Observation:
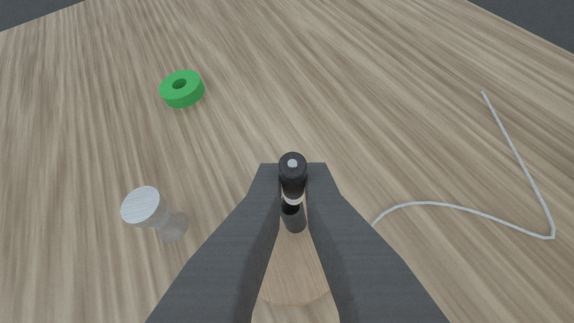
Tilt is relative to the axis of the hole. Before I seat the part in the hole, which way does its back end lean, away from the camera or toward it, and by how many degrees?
Toward the camera, by 11.6 degrees.
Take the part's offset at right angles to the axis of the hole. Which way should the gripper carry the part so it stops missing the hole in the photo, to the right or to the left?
It should carry it to the left.
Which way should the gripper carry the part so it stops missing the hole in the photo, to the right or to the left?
It should carry it to the left.
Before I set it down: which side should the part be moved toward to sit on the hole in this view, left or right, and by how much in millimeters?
Left, 3.7 millimeters
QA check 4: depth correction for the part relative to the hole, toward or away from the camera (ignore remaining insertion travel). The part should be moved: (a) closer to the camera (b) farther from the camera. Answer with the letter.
b
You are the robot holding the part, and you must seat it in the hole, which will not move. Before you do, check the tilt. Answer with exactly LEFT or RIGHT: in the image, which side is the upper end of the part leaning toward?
RIGHT
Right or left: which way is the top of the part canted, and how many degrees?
Right, 3.0 degrees
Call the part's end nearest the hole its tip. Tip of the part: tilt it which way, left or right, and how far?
3.0° to the right
